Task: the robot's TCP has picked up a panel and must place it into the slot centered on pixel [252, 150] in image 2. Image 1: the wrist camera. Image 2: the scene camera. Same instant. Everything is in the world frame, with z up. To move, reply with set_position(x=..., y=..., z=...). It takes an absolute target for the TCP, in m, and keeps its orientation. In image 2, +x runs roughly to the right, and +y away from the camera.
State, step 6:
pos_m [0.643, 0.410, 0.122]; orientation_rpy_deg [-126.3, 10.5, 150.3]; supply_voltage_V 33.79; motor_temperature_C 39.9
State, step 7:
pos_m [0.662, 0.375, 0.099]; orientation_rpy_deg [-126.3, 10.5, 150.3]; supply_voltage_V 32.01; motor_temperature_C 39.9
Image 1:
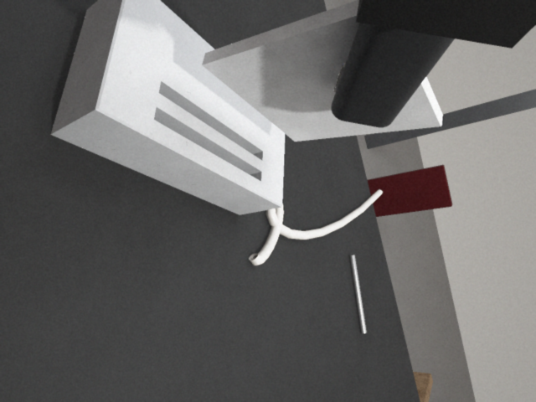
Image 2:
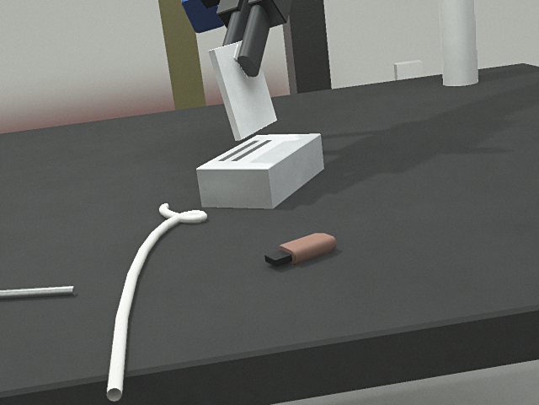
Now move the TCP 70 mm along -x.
set_position(x=0.592, y=0.375, z=0.099)
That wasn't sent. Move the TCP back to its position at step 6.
set_position(x=0.643, y=0.410, z=0.122)
